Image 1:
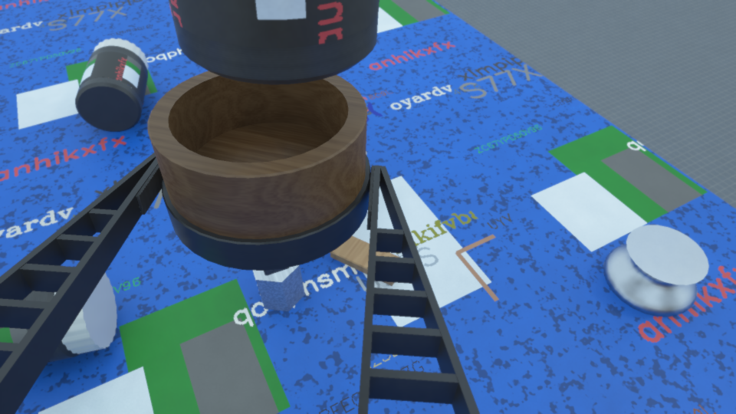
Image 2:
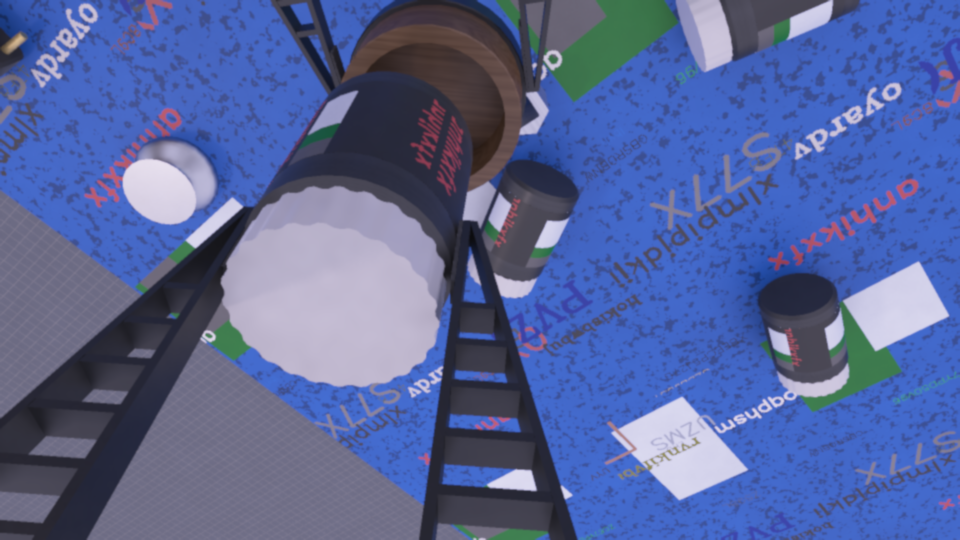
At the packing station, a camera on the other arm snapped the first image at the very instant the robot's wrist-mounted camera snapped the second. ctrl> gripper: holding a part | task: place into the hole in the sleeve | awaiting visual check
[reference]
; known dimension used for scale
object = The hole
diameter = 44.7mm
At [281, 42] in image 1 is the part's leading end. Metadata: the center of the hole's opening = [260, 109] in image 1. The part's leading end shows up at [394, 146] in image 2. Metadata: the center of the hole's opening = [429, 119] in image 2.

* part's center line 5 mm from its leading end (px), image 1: [279, 19]
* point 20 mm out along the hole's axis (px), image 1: [249, 32]
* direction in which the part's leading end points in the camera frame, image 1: [-0.04, 0.74, 0.67]
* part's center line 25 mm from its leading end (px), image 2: [376, 194]
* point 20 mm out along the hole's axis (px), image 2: [420, 150]
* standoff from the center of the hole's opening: 18.7 mm
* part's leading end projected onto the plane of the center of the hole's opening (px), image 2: [404, 117]
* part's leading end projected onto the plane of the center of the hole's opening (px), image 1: [287, 113]
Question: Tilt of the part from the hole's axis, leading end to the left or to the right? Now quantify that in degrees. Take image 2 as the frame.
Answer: right, 1°
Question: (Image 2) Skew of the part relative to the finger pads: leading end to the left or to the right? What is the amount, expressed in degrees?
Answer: right, 1°
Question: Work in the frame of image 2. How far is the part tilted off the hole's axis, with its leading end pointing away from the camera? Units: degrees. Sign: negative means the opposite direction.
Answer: -1
